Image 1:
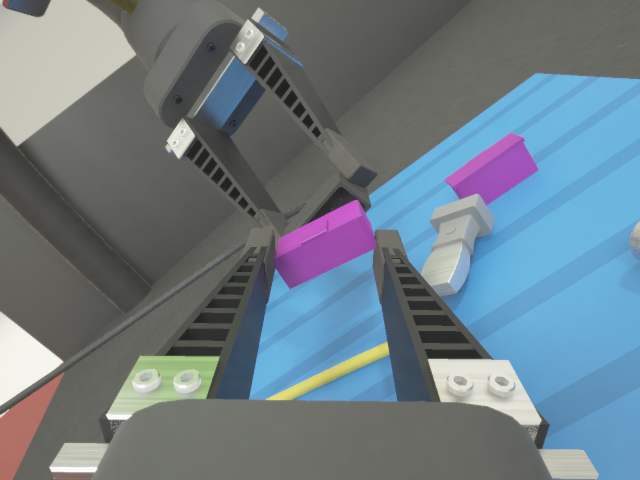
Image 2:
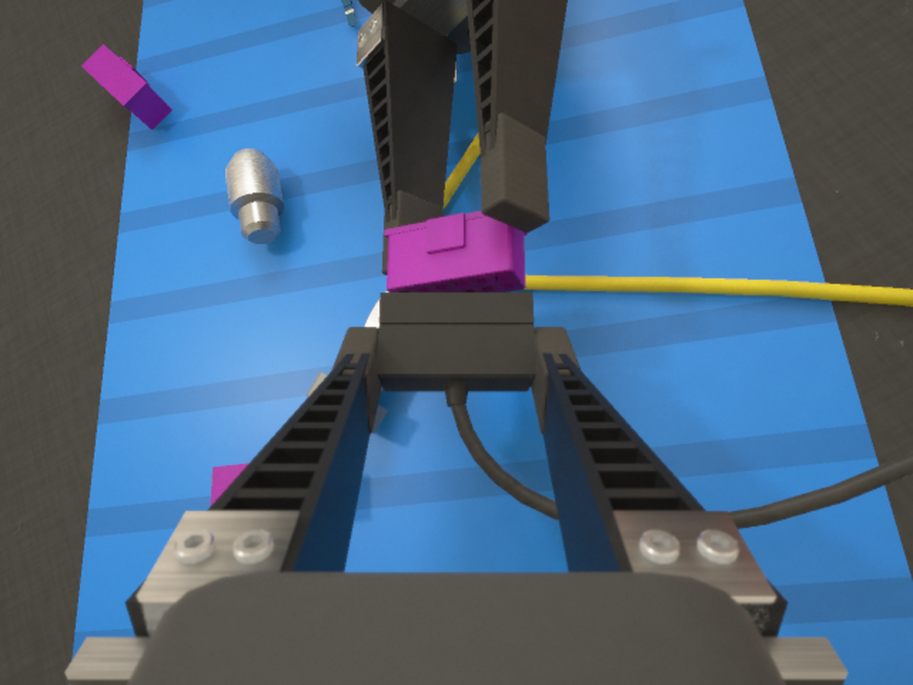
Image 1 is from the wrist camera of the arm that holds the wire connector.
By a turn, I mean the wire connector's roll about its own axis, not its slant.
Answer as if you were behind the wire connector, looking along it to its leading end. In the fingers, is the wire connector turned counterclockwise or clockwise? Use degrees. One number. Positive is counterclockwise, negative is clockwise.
29
